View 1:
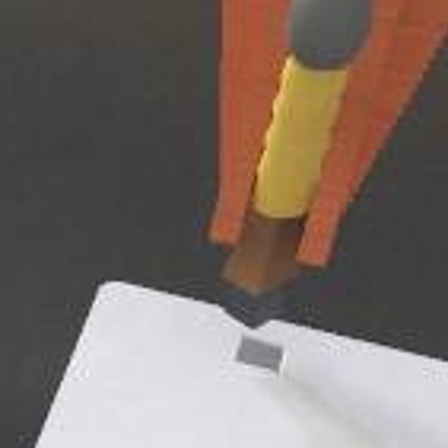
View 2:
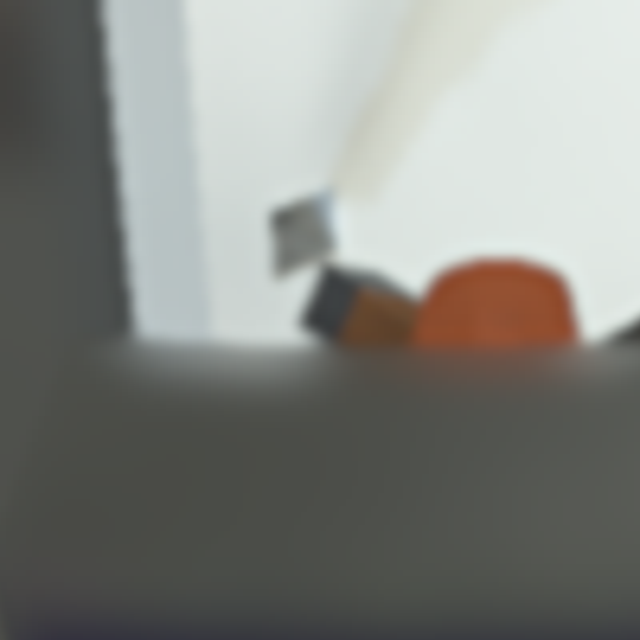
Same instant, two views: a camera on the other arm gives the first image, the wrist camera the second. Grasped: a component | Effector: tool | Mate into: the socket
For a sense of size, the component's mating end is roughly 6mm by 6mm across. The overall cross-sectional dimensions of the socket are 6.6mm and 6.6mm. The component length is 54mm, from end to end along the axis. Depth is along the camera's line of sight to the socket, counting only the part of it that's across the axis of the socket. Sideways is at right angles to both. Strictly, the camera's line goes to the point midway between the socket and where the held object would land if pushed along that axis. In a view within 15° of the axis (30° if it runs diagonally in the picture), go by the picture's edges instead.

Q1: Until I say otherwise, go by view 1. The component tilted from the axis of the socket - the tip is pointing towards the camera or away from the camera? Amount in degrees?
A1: 1° towards
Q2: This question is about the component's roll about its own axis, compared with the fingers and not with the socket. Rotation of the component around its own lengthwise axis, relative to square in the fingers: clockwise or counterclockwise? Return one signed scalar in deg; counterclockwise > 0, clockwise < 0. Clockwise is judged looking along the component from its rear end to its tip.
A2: -30
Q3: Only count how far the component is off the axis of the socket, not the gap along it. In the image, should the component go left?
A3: No
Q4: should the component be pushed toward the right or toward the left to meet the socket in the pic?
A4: toward the right
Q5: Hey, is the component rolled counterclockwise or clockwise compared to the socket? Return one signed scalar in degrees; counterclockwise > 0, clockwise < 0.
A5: -30
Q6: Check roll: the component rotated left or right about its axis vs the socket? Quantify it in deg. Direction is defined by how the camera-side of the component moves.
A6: 30° left
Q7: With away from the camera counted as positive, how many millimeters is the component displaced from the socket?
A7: 1.5 mm
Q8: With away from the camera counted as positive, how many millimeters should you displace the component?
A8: -1.5 mm
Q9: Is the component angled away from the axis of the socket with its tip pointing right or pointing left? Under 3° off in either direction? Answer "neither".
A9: neither
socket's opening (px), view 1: (261, 353)
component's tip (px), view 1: (250, 314)
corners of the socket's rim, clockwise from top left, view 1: (243, 336), (285, 346), (279, 371), (236, 360)
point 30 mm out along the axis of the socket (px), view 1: (308, 185)
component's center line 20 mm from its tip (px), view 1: (281, 200)
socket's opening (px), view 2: (306, 232)
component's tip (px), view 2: (335, 297)
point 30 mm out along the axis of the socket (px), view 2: (573, 385)
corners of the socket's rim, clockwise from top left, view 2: (270, 211), (336, 185), (340, 252), (275, 279)
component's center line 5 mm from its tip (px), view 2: (374, 322)
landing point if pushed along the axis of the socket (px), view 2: (293, 270)
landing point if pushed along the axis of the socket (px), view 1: (242, 343)
